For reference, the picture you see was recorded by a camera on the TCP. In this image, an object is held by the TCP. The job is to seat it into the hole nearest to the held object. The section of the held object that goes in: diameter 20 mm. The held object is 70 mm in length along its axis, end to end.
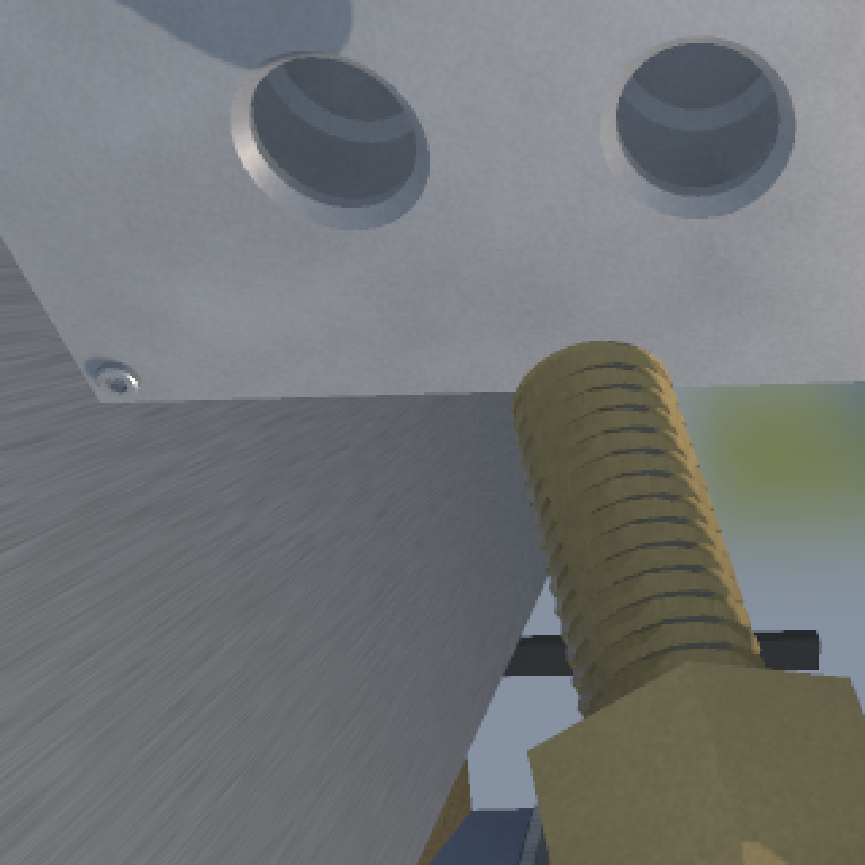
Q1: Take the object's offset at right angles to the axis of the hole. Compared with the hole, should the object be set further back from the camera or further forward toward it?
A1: Further forward
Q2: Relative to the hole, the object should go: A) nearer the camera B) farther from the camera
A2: A
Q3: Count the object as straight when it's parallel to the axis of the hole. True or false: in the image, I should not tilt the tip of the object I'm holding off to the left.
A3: True
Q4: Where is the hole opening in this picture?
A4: (697, 133)
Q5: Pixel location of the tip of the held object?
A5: (590, 402)
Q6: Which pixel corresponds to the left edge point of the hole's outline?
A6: (615, 131)
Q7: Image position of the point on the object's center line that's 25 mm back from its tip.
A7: (637, 565)
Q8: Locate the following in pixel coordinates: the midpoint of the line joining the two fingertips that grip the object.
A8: (716, 830)
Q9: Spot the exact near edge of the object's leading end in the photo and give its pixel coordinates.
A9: (588, 341)
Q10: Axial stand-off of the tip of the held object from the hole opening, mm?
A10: 40 mm
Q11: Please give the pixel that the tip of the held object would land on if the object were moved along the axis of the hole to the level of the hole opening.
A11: (600, 181)
